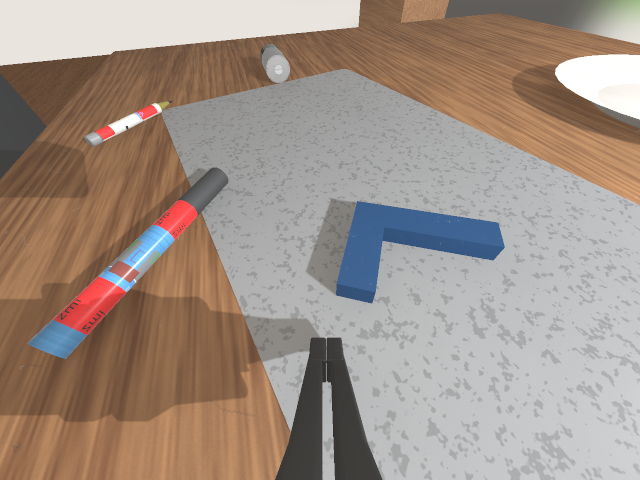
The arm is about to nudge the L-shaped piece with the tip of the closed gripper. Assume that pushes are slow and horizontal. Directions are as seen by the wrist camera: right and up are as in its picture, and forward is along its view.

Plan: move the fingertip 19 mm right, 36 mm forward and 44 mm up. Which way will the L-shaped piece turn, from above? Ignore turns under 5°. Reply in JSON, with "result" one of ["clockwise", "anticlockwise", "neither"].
{"result": "clockwise"}

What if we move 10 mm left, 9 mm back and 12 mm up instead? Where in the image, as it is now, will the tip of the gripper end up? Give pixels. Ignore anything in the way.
[302, 327]

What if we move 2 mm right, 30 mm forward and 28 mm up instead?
[329, 276]
